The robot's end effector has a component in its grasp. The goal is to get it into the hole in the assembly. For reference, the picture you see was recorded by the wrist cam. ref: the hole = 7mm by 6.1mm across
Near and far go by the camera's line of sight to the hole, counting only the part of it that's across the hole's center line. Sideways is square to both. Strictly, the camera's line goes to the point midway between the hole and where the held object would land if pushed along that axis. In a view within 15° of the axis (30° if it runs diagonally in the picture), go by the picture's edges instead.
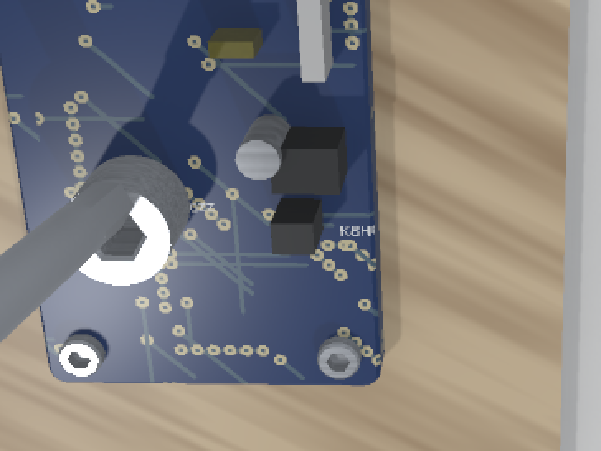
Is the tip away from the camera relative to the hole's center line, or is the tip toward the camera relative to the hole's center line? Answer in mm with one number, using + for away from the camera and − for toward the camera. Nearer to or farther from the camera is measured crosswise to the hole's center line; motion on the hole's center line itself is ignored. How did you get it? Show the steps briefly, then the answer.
Tip at (109, 203), hole at (114, 236)
Gap along the axis ≈ 0.6 mm
Pushed straight in, it lands at (111, 201)
Its miss has a component of 28.6 px toward the camera
Scale that way ≈ 6.95 px/mm
Offset = 28.6 / 6.95 = 4.1 mm
So: -4.1
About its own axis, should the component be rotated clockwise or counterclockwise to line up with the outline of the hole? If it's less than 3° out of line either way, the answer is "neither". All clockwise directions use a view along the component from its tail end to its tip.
neither
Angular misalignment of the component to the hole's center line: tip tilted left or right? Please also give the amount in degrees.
Right, 6°
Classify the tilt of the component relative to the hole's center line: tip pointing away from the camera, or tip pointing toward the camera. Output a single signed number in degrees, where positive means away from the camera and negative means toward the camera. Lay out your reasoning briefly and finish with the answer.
Tip at (109, 203)
20 mm back along its center line: (40, 262)
If it were straight, that would be at (44, 294)
The difference has a component of 23.1 px toward the camera
At about 7.94 px/mm, that's 23.1 / 7.94 = 2.9 mm
Its tail end leans asin(2.9 / 20) = 8° that way, so its tip points away from the camera
So: 8
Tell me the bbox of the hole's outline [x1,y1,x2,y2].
[88, 215, 141, 258]
